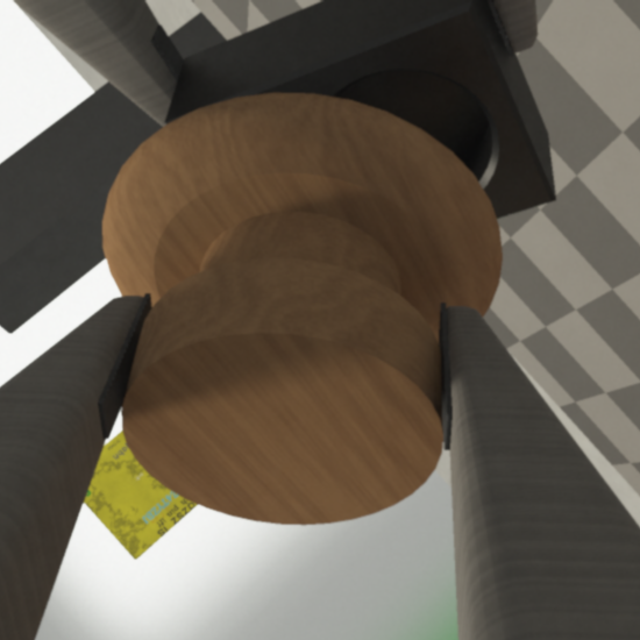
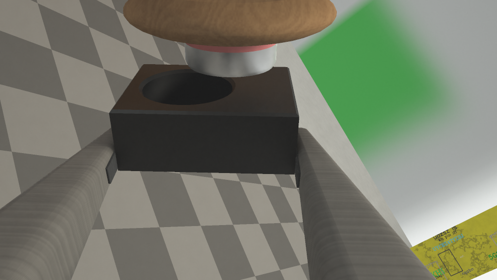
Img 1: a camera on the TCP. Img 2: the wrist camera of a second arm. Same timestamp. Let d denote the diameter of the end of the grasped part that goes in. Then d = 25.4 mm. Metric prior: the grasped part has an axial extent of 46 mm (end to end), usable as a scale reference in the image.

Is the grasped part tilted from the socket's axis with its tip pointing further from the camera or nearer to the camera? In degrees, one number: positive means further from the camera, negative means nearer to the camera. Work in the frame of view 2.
-1

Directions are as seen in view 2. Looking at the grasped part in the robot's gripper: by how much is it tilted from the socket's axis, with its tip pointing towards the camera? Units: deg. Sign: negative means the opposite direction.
1

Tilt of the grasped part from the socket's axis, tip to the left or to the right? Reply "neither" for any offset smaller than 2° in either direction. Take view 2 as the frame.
neither

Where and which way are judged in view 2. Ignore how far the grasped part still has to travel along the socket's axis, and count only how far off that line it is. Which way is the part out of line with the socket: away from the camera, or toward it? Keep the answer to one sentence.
It is out of line toward the camera.

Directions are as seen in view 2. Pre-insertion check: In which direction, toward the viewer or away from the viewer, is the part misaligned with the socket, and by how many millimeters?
Toward the viewer, 5.5 mm
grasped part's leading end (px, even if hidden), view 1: (311, 193)
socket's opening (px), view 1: (405, 150)
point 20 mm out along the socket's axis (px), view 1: (401, 236)
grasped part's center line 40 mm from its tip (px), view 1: (287, 403)
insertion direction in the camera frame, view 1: [0.04, -0.73, 0.68]
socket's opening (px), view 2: (187, 85)
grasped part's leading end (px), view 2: (230, 62)
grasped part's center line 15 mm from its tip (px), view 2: (230, 8)
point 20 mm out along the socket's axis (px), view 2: (183, 17)
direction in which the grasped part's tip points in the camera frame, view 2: [-0.02, 0.88, 0.47]
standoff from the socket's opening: 0.0087 m
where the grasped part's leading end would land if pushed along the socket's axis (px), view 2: (231, 91)
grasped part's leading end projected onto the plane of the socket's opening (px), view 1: (316, 158)

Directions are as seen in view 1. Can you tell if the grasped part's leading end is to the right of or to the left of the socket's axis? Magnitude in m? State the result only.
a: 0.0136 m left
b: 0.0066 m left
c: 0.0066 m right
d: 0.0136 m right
a
